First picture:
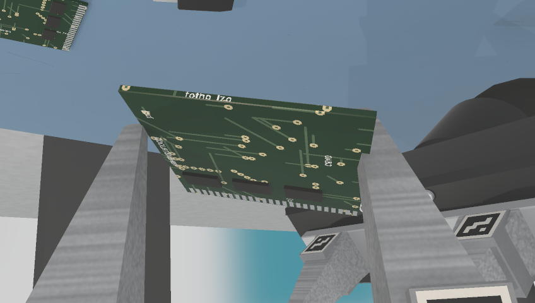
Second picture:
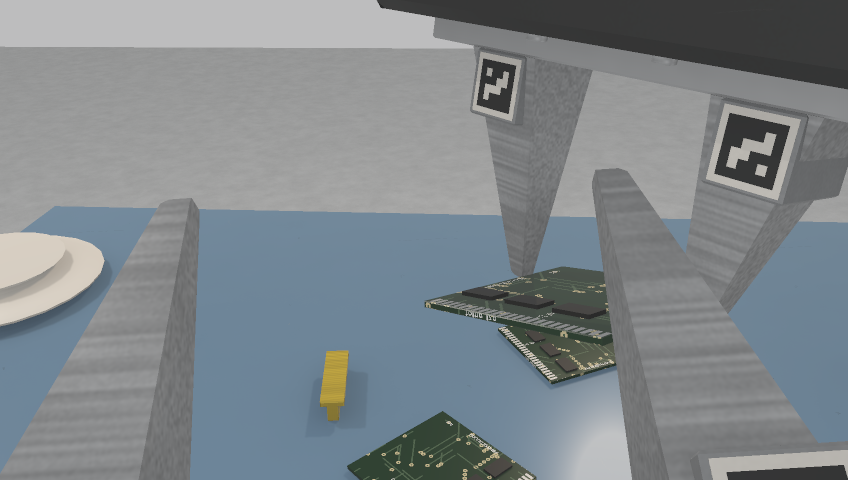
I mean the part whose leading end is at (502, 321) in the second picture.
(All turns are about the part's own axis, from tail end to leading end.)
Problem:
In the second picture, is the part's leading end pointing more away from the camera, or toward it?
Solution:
Toward
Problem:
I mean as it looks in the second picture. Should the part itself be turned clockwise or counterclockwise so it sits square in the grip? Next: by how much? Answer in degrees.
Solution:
Clockwise, 13.8°
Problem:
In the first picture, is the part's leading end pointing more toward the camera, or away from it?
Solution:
Away
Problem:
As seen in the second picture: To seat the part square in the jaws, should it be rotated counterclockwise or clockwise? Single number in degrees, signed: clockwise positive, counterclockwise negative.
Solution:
13.8
